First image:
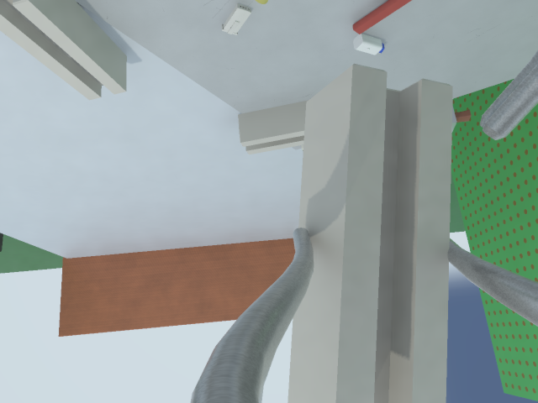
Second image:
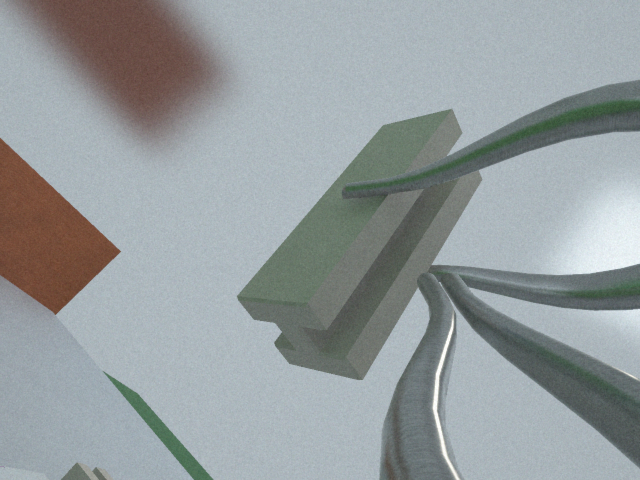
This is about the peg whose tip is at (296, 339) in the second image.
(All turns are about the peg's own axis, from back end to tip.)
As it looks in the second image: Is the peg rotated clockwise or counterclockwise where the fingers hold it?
counterclockwise
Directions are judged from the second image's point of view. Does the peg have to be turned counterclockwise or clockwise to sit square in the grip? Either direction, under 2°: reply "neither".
clockwise
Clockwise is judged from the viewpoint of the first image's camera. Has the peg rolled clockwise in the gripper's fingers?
yes
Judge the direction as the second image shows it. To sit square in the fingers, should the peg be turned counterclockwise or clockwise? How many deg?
clockwise, 17°
